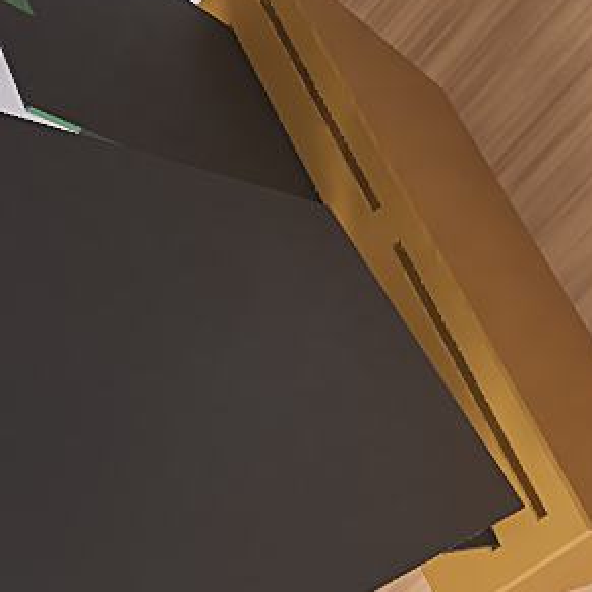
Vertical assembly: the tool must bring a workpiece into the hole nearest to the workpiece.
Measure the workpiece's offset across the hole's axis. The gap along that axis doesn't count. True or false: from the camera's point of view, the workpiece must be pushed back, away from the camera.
True
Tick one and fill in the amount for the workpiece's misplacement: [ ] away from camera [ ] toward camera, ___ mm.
Toward camera, 0.9 mm
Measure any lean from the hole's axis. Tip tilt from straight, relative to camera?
9° away from the camera.
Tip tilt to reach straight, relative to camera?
9° toward the camera.
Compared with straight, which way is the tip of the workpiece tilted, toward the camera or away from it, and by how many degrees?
Away from the camera, 9°
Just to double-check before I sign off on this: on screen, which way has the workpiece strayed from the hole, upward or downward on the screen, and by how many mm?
Upward, 0.9 mm
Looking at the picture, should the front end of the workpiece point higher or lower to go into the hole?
lower
